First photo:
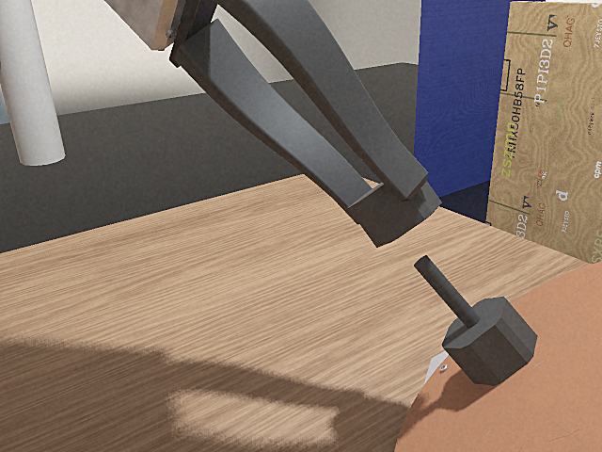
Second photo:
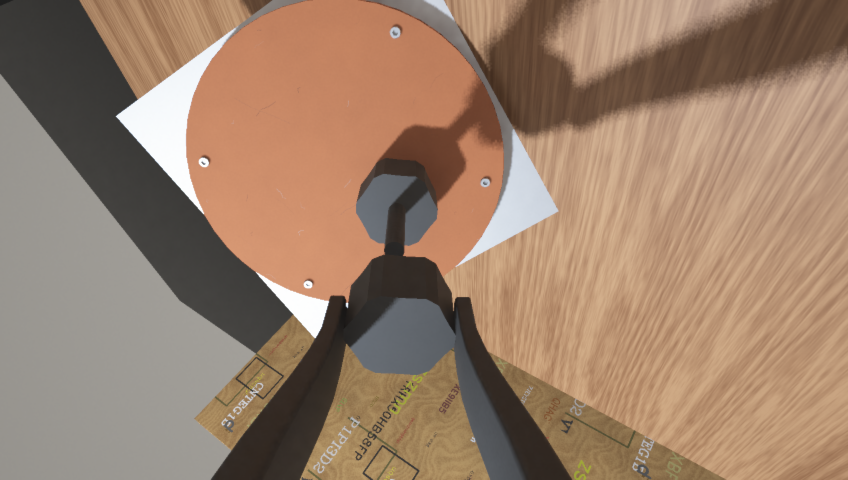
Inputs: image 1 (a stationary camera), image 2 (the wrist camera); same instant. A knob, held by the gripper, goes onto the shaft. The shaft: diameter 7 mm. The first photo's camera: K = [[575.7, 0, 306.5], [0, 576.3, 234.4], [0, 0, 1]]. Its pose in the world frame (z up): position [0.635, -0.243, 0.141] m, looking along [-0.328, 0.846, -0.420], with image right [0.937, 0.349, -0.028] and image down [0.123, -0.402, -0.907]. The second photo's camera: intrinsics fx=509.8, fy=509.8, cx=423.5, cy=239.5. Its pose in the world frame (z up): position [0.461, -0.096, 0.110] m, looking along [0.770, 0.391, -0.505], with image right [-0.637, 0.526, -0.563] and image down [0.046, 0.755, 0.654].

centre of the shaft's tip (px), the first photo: (420, 260)
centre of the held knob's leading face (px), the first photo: (408, 225)
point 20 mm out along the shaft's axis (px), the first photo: (389, 224)
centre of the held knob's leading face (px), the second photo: (401, 293)
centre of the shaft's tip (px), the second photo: (394, 250)
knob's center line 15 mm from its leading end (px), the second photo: (400, 324)
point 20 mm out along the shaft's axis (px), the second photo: (392, 281)
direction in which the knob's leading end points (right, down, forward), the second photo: [-0.02, -0.54, 0.84]
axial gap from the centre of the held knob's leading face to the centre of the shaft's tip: 13.1 mm
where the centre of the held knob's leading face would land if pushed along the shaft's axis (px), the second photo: (401, 273)
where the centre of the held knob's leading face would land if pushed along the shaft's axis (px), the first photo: (428, 248)
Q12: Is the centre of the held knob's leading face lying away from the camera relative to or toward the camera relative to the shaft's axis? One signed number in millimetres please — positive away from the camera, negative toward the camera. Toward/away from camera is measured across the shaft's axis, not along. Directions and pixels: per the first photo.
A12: 7.0
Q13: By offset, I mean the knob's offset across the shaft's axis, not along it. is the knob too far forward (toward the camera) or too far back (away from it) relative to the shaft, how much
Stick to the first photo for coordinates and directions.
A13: too far back, 7.0 mm
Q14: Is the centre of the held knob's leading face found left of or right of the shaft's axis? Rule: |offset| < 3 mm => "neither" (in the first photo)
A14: right
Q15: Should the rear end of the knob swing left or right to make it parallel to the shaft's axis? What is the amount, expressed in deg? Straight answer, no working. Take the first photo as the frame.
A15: left, 5°
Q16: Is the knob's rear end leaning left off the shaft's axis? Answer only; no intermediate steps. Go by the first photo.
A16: no
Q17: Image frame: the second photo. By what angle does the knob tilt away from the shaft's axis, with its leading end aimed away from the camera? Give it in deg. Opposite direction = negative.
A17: -6
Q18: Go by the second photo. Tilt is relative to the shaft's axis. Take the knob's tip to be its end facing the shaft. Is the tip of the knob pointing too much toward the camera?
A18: Yes
